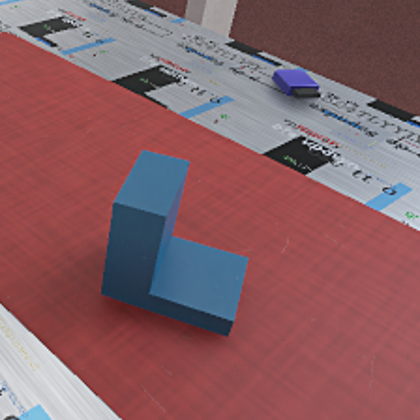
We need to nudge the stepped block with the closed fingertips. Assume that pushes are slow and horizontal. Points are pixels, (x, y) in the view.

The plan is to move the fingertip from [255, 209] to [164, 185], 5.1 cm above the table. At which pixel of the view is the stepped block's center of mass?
[157, 242]

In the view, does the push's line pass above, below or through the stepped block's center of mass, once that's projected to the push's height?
Above it

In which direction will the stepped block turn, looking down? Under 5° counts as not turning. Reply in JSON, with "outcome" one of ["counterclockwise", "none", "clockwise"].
{"outcome": "counterclockwise"}
